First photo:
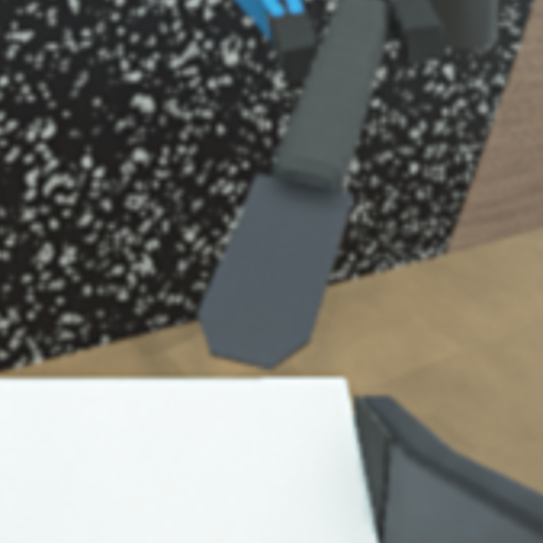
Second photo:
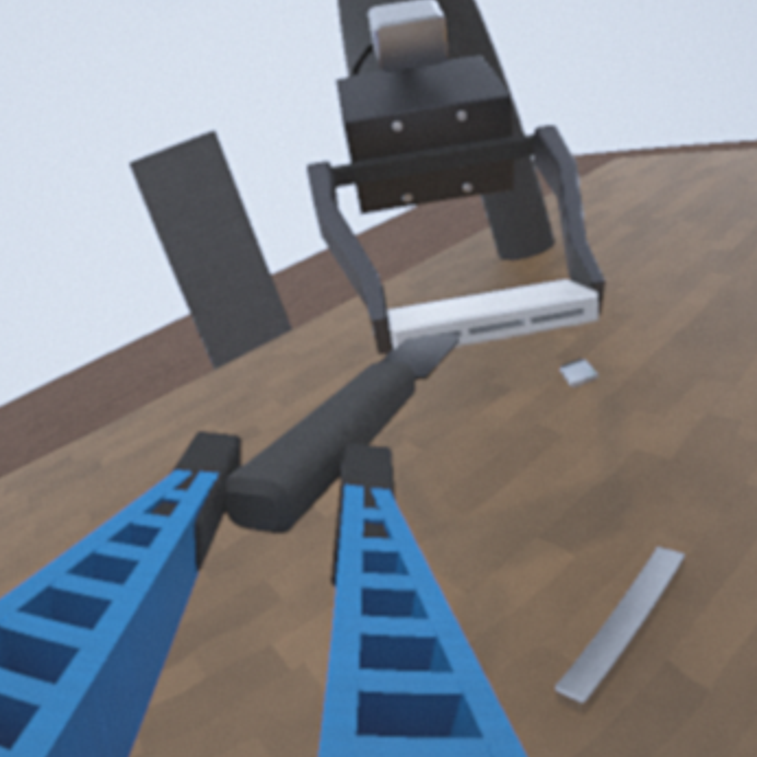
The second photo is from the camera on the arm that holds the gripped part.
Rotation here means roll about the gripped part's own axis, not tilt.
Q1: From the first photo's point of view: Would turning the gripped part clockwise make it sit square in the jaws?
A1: No

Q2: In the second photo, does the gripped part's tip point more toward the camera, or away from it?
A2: Away

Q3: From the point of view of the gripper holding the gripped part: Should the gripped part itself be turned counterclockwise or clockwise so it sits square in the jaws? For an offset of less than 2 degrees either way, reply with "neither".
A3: Clockwise

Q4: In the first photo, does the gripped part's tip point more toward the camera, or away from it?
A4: Toward
